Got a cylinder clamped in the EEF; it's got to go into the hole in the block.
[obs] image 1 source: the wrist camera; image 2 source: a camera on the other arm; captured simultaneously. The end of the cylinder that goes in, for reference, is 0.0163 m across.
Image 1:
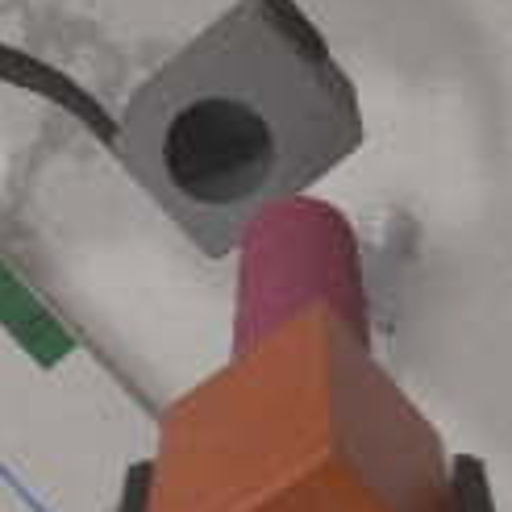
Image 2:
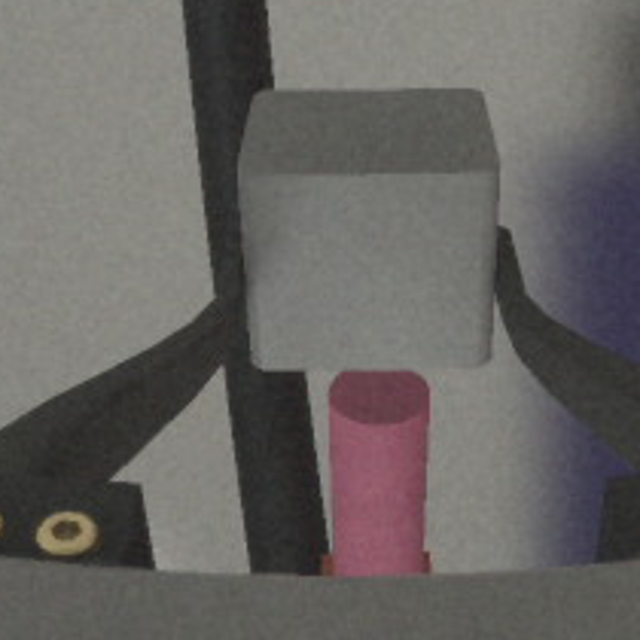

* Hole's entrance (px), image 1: [218, 151]
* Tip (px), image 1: [298, 251]
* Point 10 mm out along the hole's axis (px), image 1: [216, 170]
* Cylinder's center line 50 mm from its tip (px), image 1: [303, 417]
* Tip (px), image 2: [379, 392]
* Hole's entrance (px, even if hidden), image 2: [348, 321]
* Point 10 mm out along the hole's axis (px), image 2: [350, 376]
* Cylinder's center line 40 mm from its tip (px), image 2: [378, 554]
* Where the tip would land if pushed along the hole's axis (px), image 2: [377, 270]
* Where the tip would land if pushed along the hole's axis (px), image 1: [296, 197]
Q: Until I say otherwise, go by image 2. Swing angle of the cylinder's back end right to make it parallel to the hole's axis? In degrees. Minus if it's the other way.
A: 0.8
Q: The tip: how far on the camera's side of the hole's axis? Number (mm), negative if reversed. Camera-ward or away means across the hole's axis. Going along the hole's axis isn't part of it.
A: -13
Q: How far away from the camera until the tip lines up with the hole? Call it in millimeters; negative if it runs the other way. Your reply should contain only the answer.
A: -13
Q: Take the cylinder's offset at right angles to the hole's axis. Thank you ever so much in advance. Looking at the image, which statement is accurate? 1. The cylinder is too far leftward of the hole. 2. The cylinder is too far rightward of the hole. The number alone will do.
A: 2
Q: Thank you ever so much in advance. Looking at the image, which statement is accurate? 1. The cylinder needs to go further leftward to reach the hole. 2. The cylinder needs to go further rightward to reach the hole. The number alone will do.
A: 1
